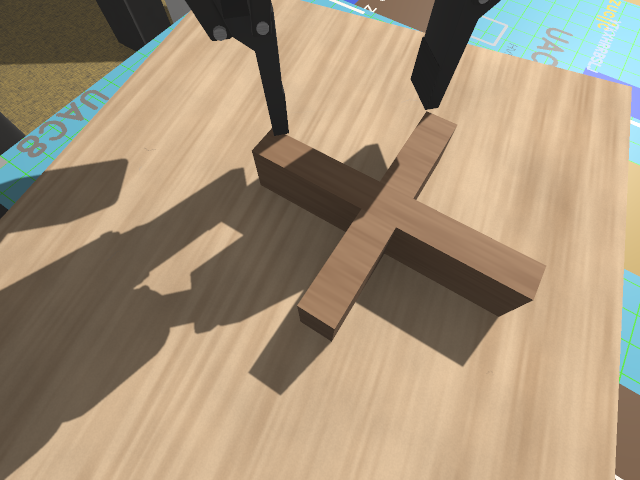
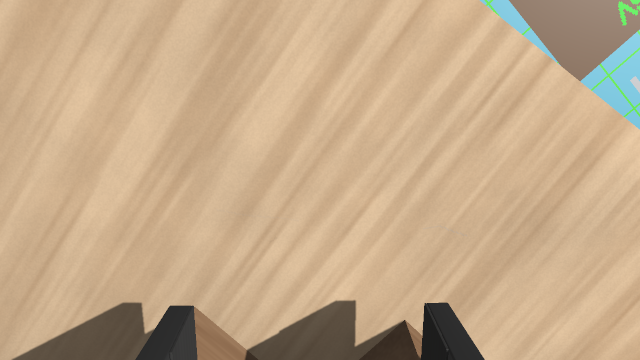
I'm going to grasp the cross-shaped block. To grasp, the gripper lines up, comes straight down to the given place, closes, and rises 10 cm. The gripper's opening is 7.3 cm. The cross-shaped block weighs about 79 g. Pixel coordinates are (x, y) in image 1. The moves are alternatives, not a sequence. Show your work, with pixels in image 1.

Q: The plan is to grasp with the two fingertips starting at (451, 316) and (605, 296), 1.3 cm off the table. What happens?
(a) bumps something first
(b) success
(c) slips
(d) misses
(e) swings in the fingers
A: Way in: clear.
The fingers overlap it by 1.7 cm from their tips.
They meet a corner or a slope.
That's too steep for friction to hold.
Answer: c

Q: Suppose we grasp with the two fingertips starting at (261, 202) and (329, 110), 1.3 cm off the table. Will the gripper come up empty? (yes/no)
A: Way in: clear.
The fingers overlap it by 1.7 cm from their tips.
Width at the pads: 2.1 cm
Once gripped, the pads press on it head-on.
Weight: about 79 g
Center of mass: (382, 219), 5.8 cm horizontally from the middle of where it's gripped
The pads can hold that.
Answer: no

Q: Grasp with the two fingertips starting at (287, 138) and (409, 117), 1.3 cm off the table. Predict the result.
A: Way in: a finger hits the cross-shaped block at (285, 134).
Answer: A finger hits the cross-shaped block on the way in.

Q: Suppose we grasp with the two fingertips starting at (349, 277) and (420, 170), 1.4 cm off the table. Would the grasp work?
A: Way in: a finger hits the cross-shaped block at (438, 156).
Answer: No

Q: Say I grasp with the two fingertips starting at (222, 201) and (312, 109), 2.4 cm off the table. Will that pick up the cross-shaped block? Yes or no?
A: Way in: clear.
The fingers overlap it by 0.6 cm from their tips.
Width at the pads: 1.8 cm
Once gripped, the pads press on it head-on.
Weight: about 79 g
Center of mass: (382, 219), 6.4 cm horizontally from the middle of where it's gripped
The pads can hold that.
Answer: Yes

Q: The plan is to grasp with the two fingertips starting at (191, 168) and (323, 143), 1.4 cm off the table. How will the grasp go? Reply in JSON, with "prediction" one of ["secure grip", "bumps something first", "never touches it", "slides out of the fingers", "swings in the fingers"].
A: Way in: clear.
The fingers overlap it by 1.6 cm from their tips.
They meet a corner or a slope.
That's too steep for friction to hold.
Answer: {"prediction": "slides out of the fingers"}

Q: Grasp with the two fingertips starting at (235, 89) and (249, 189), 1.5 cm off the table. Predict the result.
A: Way in: clear.
The fingers overlap it by 1.5 cm from their tips.
They only catch its edge, so the first finger pushes it aside.
Answer: A finger catches its edge, and pushes it aside.
